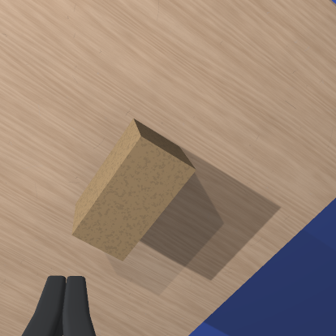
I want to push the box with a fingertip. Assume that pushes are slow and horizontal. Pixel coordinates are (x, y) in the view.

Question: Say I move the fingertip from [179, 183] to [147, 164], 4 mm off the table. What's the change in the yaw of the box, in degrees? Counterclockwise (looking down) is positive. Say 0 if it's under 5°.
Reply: 29
